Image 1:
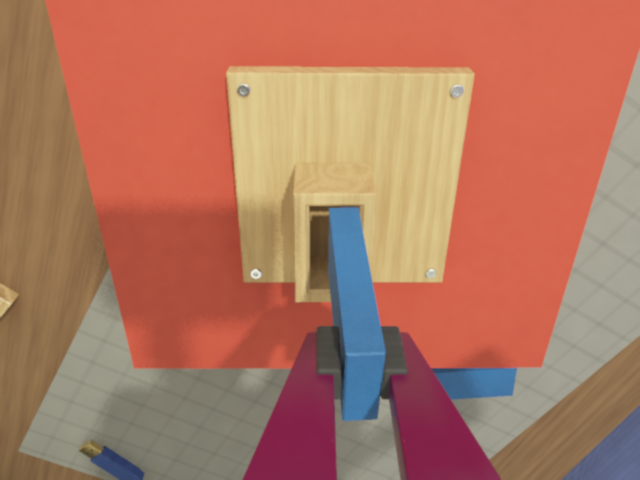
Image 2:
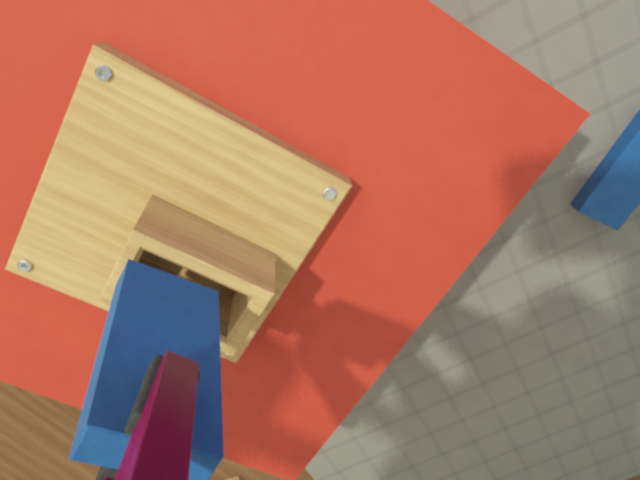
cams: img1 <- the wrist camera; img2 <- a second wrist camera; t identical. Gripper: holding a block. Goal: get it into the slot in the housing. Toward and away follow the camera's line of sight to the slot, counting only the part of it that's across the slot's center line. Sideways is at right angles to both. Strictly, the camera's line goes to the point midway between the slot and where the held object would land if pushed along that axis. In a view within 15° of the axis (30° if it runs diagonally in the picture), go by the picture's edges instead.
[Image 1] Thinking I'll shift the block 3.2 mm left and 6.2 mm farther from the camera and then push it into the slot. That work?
No. Tilt the block's rear end 6.6 deg closer to the camera, pivoting on its tip. Then make that move, and guide it straight in.
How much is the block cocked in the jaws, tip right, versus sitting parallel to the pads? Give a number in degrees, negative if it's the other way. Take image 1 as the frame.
-2.9
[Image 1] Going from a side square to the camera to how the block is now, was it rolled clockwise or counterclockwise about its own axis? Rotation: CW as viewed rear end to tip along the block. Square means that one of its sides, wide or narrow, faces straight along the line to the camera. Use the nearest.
clockwise
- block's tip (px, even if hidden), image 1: (342, 239)
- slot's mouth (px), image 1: (333, 251)
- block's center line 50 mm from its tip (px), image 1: (358, 359)
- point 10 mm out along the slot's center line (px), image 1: (334, 268)
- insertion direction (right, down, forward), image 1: [-0.01, -0.52, 0.85]
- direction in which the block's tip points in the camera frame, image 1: [-0.05, -0.62, 0.79]
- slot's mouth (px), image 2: (186, 298)
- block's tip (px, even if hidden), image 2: (168, 287)
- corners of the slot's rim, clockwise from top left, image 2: (142, 251), (251, 300), (226, 340), (120, 296)
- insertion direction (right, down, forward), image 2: [-0.06, -0.46, 0.89]
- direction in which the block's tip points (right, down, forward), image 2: [-0.18, -0.47, 0.86]
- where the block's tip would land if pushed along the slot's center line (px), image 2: (170, 282)
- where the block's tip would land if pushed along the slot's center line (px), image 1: (342, 235)
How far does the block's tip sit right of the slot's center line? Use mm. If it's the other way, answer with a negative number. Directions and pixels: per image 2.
-5.9
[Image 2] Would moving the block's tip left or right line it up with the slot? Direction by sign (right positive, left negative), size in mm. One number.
5.9
